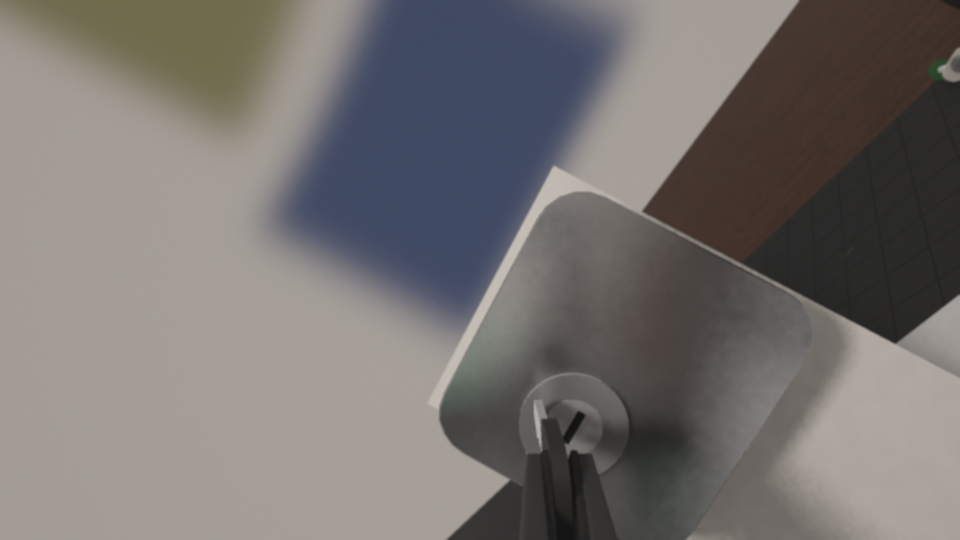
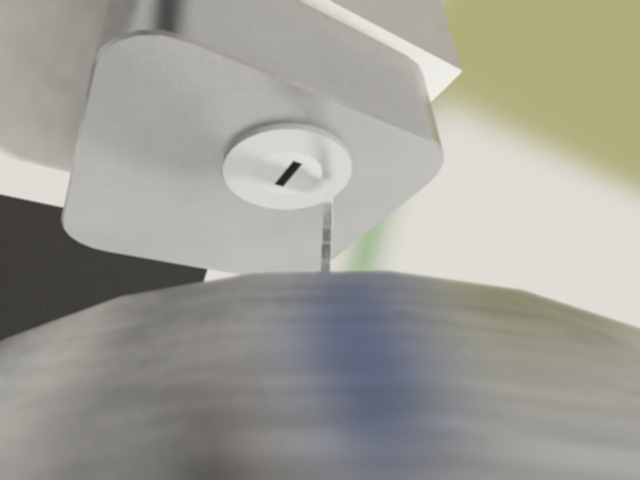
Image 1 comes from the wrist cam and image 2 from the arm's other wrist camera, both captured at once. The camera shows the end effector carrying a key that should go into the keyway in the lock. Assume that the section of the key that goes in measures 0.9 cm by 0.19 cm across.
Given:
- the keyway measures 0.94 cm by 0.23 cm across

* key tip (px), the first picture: (537, 412)
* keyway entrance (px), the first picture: (573, 427)
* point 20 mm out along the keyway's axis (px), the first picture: (578, 463)
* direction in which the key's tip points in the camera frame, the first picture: [0.00, -0.16, 0.99]
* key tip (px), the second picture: (328, 196)
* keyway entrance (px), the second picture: (287, 174)
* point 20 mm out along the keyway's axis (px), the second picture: (291, 254)
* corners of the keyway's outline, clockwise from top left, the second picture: (293, 160), (302, 163), (283, 186), (273, 184)
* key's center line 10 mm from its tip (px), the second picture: (327, 233)
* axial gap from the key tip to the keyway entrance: 0.0028 m
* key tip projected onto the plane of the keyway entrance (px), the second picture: (327, 186)
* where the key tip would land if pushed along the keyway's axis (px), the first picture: (537, 408)
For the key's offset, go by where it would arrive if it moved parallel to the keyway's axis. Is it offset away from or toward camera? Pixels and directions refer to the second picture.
Away
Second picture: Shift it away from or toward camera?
Toward
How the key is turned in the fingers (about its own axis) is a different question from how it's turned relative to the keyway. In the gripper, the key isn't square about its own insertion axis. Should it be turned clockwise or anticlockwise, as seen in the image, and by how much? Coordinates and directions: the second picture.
clockwise, 4.4°
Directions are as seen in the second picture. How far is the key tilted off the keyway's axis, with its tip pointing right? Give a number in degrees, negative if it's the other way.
6.0
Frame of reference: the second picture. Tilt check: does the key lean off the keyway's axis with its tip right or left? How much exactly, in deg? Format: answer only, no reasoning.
right, 6.0°
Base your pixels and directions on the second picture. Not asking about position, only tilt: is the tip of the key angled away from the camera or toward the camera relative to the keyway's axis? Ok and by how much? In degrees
away, 2.9°
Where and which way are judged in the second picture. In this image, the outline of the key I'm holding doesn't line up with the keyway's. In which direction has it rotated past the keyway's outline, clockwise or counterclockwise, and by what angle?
Counterclockwise, 31.9°.
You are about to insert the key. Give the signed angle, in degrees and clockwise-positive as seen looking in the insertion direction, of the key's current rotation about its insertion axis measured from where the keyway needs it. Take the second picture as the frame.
-31.9°
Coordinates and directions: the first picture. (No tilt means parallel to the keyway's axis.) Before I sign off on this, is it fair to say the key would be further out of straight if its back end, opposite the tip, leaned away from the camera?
Yes
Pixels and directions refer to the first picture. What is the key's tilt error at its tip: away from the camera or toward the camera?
The tip is off by 3.0° toward the camera.
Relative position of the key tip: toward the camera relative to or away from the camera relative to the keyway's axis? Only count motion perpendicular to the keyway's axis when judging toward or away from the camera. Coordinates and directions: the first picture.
toward
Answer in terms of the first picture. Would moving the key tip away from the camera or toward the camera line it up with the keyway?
away
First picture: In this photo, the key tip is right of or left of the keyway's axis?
left
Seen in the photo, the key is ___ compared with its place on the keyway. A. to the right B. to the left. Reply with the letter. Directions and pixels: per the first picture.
B
